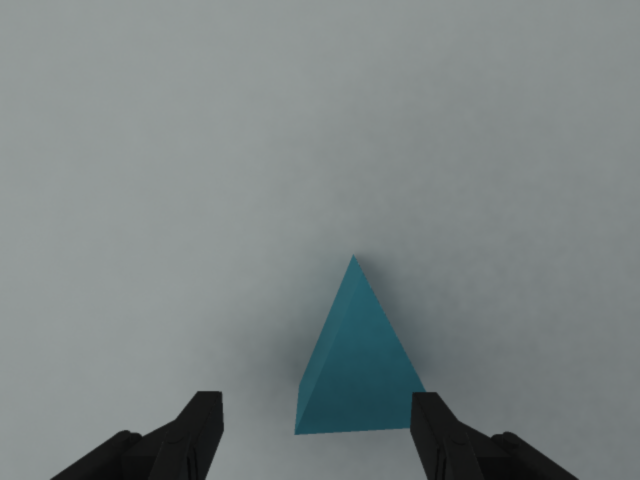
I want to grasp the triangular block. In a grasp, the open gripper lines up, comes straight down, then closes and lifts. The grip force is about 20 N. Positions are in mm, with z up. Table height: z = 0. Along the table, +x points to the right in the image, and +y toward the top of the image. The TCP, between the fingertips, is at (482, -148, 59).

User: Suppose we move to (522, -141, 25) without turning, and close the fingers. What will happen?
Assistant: A finger hits the triangular block on the way in.

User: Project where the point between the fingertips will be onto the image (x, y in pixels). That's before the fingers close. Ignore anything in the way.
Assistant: (403, 345)
